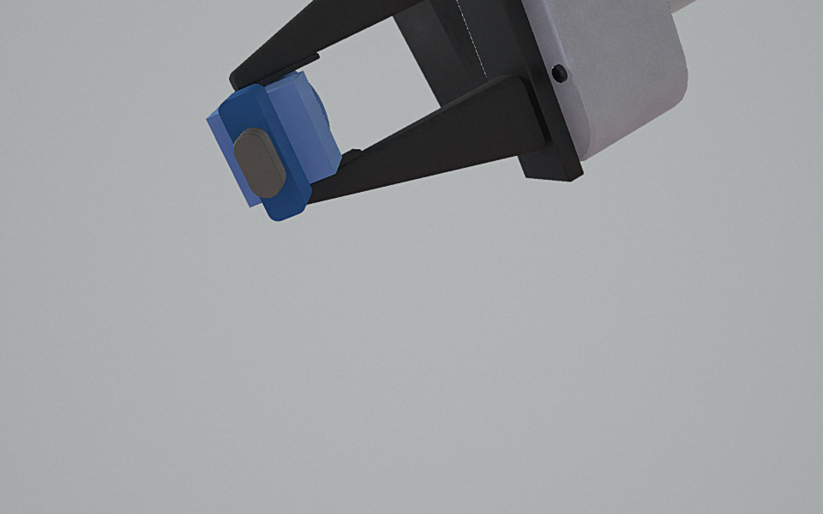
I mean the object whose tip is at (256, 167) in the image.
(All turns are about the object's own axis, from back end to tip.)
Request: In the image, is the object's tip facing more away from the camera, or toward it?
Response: Toward
